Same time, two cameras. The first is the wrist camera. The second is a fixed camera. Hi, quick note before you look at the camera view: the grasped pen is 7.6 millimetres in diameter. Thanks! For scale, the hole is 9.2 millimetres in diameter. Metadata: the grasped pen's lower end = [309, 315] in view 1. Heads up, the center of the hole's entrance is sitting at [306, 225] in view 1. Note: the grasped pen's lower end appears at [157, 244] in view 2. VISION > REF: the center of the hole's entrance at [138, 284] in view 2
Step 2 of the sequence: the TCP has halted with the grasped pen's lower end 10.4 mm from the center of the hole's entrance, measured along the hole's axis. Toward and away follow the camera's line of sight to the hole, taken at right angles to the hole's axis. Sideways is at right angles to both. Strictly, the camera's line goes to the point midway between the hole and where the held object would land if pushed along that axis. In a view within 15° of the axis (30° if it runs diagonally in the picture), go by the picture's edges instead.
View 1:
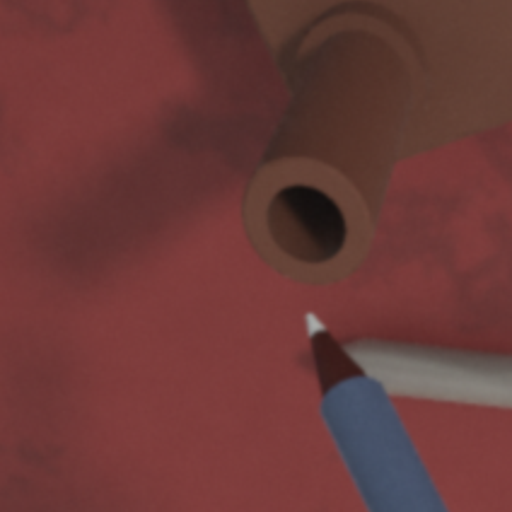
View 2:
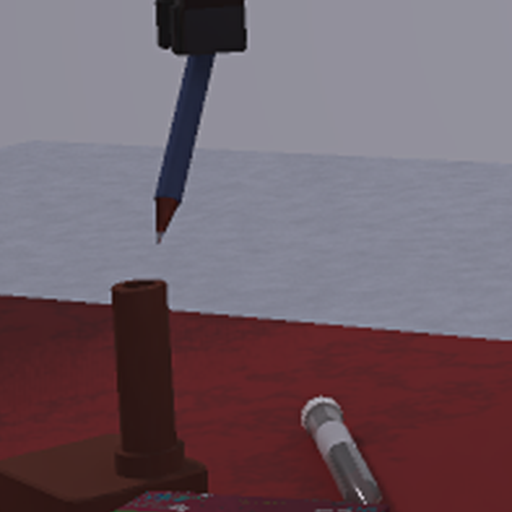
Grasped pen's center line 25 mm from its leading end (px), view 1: [395, 486]
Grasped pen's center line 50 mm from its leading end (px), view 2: [195, 83]
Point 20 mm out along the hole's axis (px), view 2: [134, 213]
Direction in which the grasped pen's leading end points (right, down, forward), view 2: [-0.10, 0.87, -0.48]
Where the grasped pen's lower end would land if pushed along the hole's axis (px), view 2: [159, 281]
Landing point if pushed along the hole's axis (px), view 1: [323, 273]
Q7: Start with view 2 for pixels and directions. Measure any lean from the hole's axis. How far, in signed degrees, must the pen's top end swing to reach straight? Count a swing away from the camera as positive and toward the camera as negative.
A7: -31°
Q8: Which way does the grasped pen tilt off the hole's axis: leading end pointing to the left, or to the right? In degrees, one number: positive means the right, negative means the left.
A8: -16
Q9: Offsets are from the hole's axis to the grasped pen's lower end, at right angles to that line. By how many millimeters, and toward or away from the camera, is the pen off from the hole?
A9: 2.0 mm away from the camera.
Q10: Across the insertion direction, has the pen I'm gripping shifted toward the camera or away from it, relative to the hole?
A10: It has shifted away from the camera.
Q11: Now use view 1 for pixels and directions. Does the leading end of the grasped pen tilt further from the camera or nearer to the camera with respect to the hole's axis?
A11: Nearer
